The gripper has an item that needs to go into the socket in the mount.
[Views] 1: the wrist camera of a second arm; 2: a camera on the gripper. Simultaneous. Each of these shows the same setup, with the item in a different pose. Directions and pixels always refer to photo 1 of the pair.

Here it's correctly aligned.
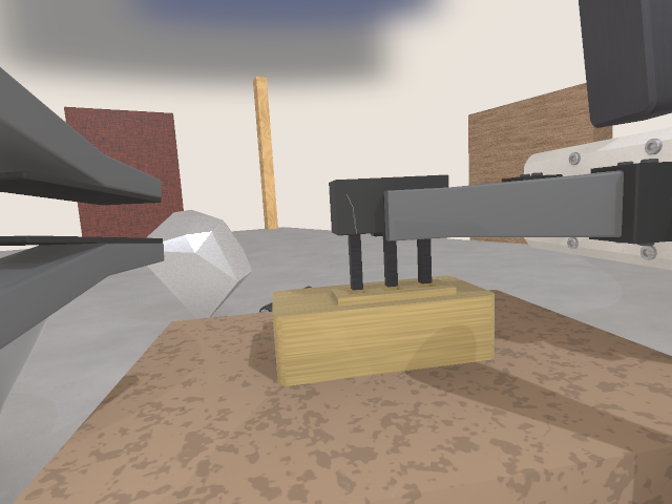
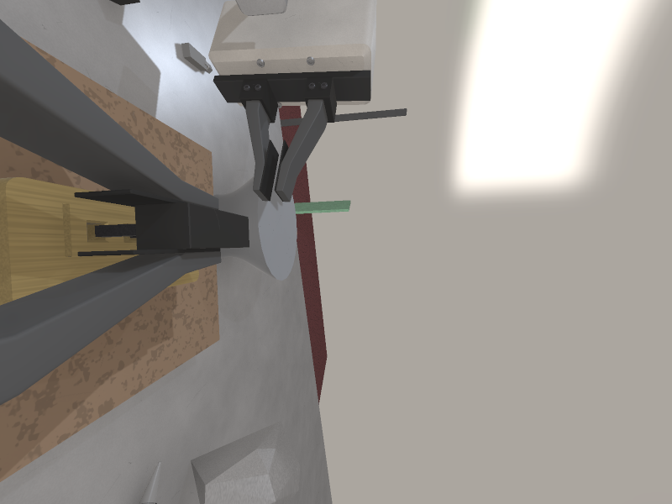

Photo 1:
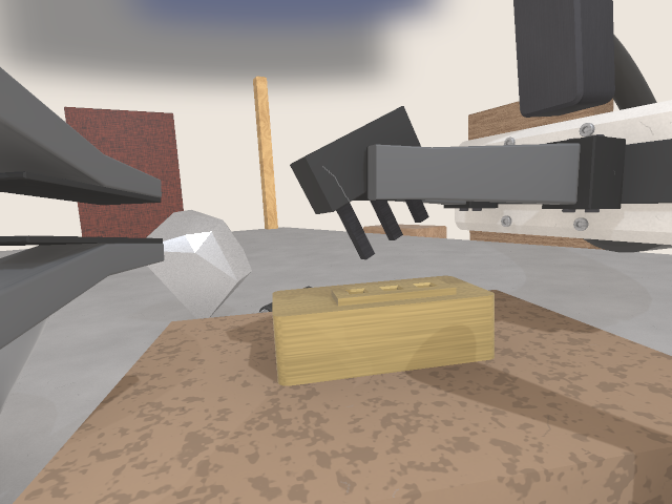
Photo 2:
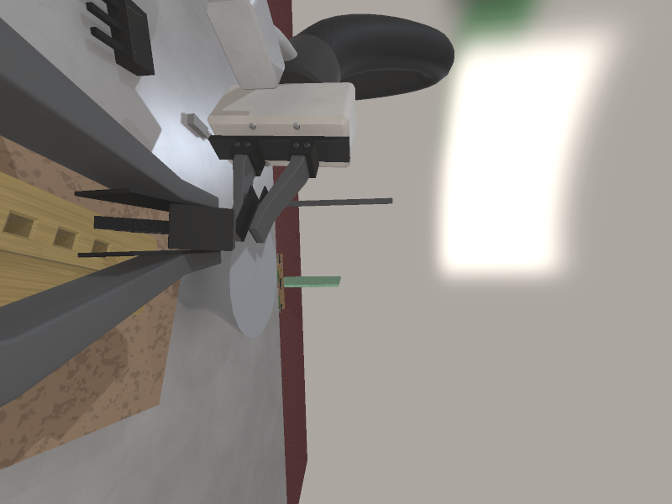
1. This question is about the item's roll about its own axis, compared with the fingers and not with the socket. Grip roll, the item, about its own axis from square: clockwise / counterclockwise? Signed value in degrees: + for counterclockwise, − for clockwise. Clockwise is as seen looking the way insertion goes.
1
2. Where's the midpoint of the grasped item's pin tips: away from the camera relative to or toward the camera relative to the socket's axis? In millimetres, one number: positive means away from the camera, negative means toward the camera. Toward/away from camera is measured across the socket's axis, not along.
-3.5
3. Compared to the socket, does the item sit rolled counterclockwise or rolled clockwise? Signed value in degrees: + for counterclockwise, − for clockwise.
17
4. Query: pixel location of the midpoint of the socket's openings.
(391, 288)
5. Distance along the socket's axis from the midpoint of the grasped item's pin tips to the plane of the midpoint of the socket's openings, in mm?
17.5 mm

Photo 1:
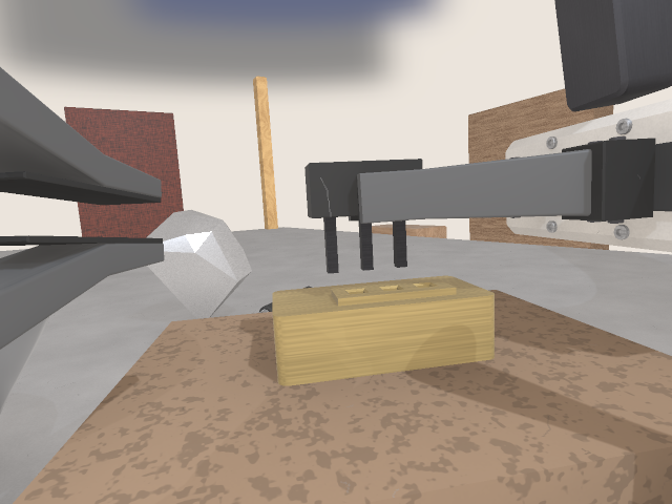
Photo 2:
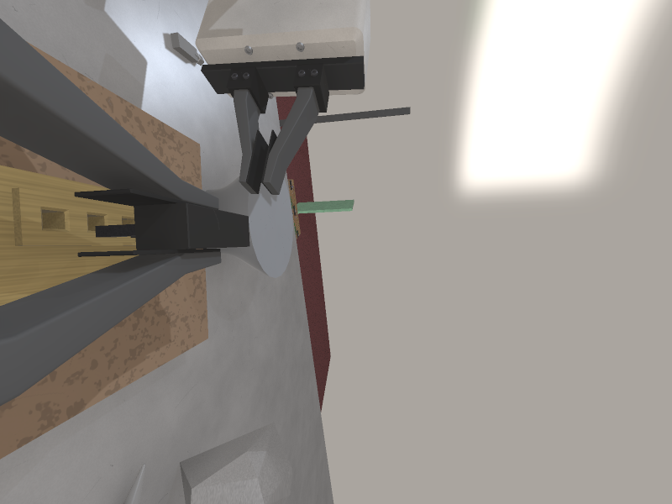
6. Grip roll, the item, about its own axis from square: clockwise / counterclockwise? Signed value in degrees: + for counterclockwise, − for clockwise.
1
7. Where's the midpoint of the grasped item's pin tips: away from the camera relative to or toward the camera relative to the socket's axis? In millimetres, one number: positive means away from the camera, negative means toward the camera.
1.4
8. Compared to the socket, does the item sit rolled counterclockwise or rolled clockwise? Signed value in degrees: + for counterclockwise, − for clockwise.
1
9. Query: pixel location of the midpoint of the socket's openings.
(391, 288)
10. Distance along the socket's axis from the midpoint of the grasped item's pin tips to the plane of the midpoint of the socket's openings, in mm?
6.5 mm
